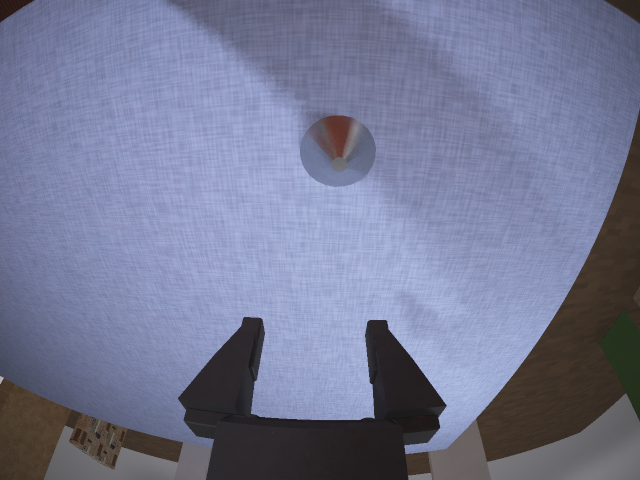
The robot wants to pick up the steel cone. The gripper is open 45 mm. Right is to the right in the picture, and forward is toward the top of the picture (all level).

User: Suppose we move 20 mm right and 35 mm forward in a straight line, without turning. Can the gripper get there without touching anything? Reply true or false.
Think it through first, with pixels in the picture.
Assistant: Path of the gripper's tip: (314, 327) to (369, 265)
Height above the table: 151 mm to 151 mm
Nothing is in the way.
Answer: true
